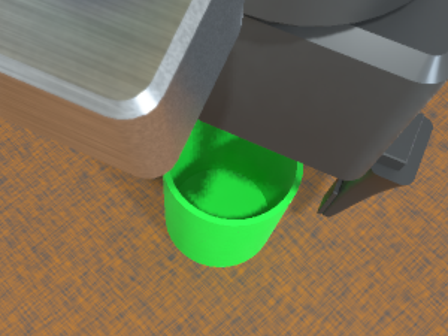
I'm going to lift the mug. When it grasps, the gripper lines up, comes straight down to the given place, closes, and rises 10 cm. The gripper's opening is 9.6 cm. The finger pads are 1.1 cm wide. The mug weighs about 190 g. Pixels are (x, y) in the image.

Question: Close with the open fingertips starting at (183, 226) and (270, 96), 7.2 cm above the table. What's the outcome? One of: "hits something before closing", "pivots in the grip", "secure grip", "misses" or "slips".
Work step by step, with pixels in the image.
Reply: Way in: clear.
The fingers overlap it by 0.4 cm from their tips.
Width at the pads: 7.7 cm
Once gripped, the pads press on it head-on.
Weight: about 190 g
Center of mass: (222, 187), 0.5 cm horizontally from the middle of where it's gripped
The pads can hold that.
Answer: secure grip
